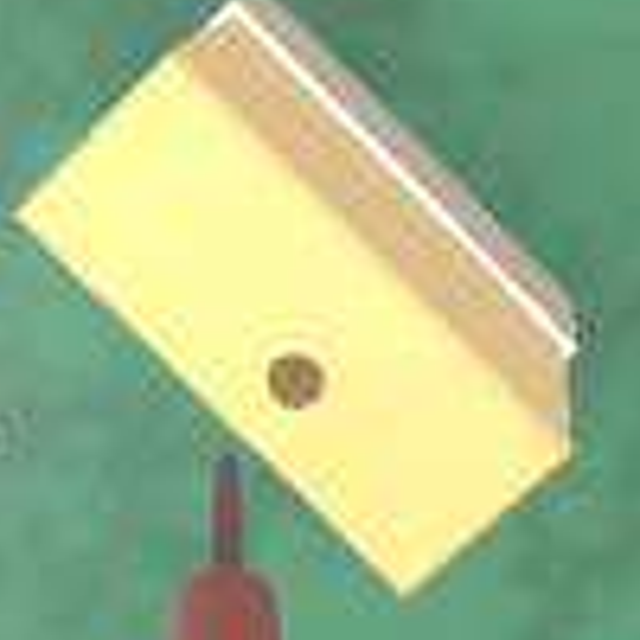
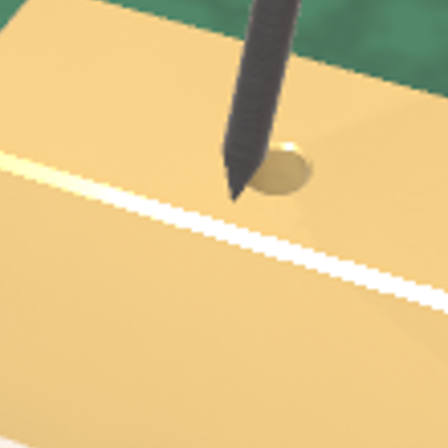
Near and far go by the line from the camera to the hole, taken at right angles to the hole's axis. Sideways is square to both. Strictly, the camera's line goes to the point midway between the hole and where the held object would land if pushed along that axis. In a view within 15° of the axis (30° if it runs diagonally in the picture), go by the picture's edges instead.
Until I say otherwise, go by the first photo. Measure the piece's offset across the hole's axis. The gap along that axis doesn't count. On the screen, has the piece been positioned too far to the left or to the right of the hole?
It has been positioned too far to the left.

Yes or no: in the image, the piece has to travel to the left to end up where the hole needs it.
No

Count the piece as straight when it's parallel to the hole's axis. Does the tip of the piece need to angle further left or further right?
Further right

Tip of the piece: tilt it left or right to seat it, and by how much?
Right by 9.5°

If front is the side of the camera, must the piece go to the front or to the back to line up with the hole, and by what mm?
To the front, 9.8 mm.

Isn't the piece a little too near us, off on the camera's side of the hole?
No

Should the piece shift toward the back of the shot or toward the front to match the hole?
Toward the front
